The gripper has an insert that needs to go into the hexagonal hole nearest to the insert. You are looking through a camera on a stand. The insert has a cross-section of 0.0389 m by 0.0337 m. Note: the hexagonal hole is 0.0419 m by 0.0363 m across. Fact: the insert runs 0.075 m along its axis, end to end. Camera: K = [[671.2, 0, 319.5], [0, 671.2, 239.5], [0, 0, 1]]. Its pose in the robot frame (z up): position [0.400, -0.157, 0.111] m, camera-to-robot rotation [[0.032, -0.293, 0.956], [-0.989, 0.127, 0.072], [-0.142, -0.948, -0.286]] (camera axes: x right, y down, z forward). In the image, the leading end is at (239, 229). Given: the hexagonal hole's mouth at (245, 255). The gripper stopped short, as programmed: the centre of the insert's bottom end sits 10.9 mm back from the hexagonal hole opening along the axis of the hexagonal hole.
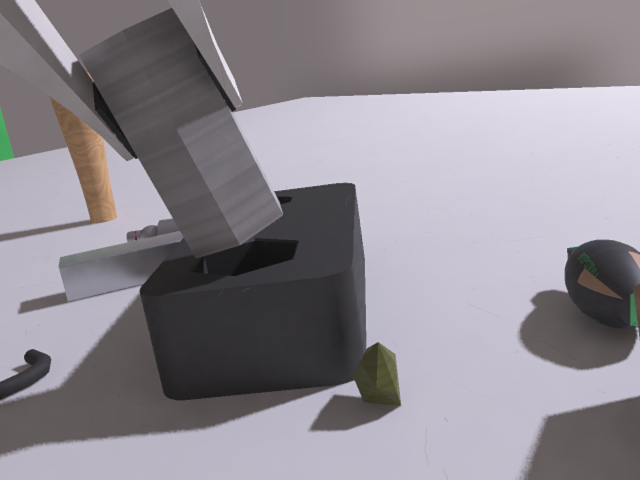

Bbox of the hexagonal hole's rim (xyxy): [192, 238, 296, 274]
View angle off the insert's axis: 76 degrees
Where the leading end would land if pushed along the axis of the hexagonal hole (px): (244, 257)
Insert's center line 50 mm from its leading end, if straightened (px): (213, 88)
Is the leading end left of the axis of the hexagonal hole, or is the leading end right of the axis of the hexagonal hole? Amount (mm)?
Left, 0.5 mm
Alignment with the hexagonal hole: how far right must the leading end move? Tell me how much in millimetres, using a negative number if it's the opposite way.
0.5
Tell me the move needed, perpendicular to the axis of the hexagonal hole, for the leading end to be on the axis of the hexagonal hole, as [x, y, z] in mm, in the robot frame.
[2.5, 0.0, 0.0]
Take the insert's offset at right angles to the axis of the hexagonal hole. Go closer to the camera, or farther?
Farther.
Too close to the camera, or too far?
Too close.
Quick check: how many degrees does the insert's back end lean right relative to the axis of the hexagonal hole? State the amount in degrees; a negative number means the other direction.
-17
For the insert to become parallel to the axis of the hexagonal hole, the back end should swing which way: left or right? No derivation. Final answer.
Right
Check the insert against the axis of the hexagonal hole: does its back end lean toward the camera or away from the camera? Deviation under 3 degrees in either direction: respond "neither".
neither
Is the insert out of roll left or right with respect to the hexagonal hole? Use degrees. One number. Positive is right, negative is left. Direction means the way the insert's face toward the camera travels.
10
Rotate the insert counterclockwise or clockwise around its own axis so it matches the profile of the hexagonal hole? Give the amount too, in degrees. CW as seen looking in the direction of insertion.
Clockwise, 10 degrees
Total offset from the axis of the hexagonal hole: 2.5 mm
